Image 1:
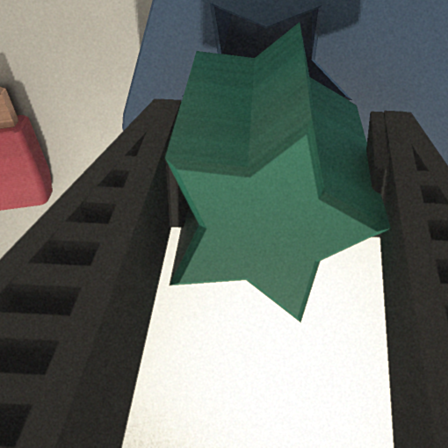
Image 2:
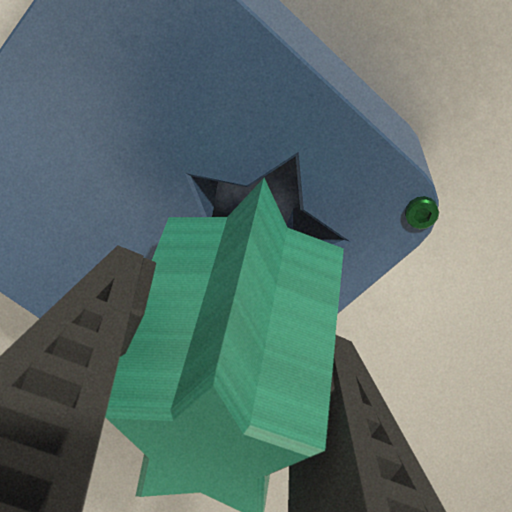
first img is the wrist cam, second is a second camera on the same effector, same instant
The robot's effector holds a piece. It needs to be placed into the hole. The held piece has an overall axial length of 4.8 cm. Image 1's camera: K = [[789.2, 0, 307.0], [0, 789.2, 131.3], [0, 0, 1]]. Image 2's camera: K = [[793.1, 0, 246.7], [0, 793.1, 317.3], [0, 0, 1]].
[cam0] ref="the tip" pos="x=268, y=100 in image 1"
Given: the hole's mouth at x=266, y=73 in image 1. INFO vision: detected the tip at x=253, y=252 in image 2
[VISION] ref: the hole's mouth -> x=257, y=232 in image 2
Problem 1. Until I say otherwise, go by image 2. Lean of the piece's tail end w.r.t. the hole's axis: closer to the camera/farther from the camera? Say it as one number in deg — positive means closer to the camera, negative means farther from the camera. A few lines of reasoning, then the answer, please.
Tip at x=253, y=252
30 mm back along its center line: x=225, y=368
If it were straight, that would be at x=245, y=353
The difference has a component of 17.9 px farther from the camera
At about 5.22 px/mm, that's 17.9 / 5.22 = 3.4 mm
Its tail end leans asin(3.4 / 30) = 7° that way, so its tip points closer to the camera
So: -7

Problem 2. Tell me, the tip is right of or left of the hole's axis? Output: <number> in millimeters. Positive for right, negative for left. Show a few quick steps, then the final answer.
Tip at x=253, y=252, hole at x=257, y=232
Gap along the axis ≈ 9.7 mm
Pushed straight in, it lands at x=255, y=226
Its miss has a component of 2.9 px left
Scale that way ≈ 5.23 px/mm
Offset = 2.9 / 5.23 = 0.6 mm
So: -0.6

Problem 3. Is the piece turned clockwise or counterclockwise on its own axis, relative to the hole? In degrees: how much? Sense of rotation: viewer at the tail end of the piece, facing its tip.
Counterclockwise, 16 degrees

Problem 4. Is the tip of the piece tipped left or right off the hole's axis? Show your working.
Tip at x=253, y=252
30 mm back along its center line: x=225, y=368
If it were straight, that would be at x=245, y=353
The difference has a component of 18.2 px left
At about 6.61 px/mm, that's 18.2 / 6.61 = 2.8 mm
Its tail end leans asin(2.8 / 30) = 5° that way, so its tip points right
So: Right

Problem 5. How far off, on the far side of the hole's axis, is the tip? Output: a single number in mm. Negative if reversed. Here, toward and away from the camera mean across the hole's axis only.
-1.1

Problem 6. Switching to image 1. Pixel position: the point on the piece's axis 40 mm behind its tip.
x=268, y=202

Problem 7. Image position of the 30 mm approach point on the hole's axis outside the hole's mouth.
x=257, y=155

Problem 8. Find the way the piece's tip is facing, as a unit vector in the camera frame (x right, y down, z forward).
[-0.04, -0.39, 0.92]

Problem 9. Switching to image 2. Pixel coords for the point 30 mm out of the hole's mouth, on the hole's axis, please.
x=251, y=321

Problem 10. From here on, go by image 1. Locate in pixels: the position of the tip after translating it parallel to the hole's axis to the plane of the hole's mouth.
x=271, y=77
